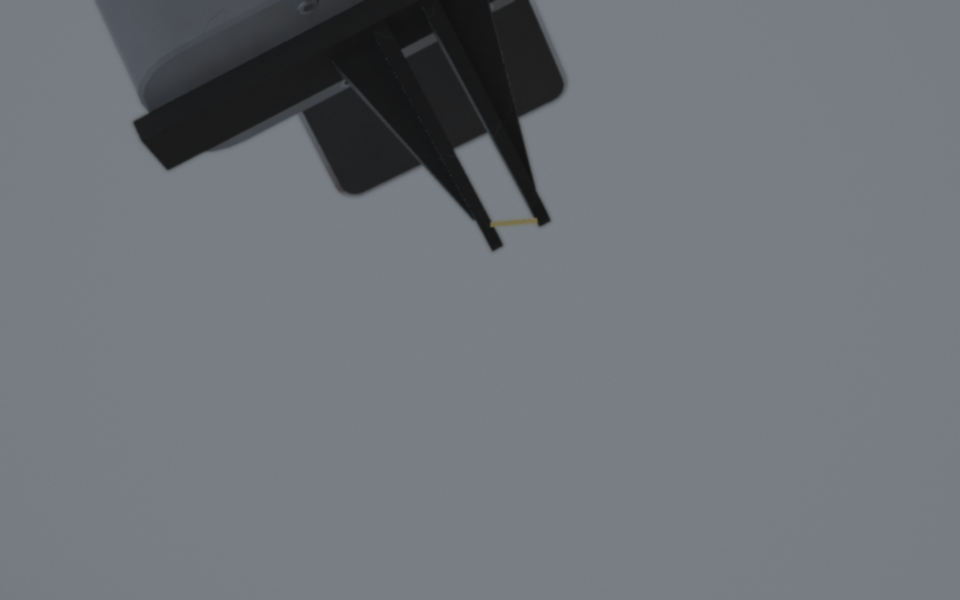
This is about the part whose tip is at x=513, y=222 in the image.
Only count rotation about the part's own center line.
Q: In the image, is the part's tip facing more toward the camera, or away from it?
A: toward
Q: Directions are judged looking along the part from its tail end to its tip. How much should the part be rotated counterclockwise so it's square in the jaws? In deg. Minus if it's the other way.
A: -22
